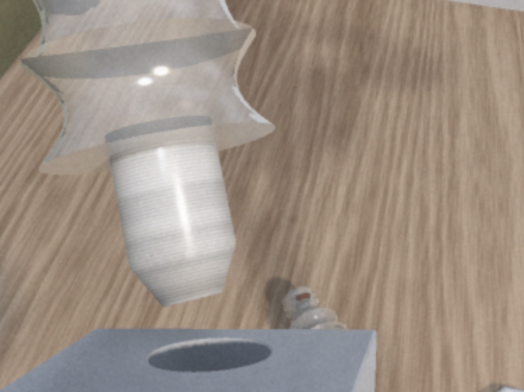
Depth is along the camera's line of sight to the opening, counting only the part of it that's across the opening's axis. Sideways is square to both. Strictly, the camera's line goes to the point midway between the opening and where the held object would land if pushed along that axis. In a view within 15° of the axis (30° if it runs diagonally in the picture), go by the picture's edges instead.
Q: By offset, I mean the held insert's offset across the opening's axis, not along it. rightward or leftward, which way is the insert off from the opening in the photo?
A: leftward
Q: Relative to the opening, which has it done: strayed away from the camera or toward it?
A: away
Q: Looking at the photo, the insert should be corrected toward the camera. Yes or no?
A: Yes
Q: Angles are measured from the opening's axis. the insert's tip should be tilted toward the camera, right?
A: no
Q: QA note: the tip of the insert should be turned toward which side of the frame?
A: Left
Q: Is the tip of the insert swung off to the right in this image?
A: Yes.
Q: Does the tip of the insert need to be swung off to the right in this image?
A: No.
